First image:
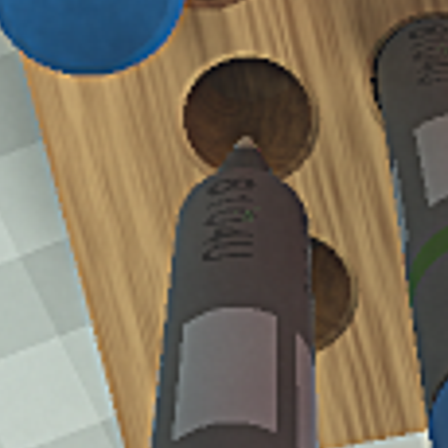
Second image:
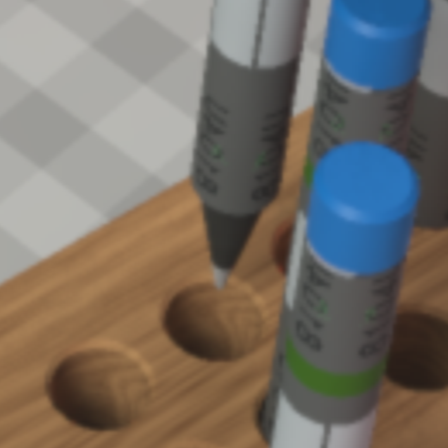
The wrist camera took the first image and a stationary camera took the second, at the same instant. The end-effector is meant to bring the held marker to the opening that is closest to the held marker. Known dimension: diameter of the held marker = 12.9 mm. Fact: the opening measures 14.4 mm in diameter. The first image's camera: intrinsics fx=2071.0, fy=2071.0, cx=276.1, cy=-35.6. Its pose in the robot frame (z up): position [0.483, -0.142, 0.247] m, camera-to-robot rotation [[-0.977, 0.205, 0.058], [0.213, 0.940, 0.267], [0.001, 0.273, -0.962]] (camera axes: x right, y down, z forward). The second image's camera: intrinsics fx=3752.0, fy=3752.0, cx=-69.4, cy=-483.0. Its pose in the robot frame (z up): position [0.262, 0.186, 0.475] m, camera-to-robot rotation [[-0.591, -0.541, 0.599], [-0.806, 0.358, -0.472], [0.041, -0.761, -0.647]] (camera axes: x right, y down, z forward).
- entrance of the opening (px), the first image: [247, 120]
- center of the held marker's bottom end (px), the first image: [246, 142]
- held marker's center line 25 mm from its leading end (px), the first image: [242, 234]
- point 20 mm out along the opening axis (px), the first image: [244, 188]
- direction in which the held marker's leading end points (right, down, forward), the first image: [0.00, -0.27, 0.96]
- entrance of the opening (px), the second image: [214, 316]
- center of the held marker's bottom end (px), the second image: [220, 285]
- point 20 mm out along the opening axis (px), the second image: [227, 229]
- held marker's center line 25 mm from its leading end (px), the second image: [236, 174]
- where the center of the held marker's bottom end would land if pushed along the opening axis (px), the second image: [215, 316]
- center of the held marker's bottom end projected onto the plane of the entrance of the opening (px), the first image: [247, 119]
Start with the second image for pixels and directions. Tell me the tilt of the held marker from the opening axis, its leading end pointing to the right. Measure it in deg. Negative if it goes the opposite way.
0
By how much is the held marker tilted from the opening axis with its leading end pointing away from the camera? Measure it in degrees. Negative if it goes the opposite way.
0
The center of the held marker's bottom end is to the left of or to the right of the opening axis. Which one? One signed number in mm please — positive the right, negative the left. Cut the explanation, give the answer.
0
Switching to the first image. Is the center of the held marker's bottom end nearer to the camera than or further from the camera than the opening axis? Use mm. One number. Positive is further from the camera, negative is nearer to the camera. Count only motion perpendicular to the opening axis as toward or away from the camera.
0
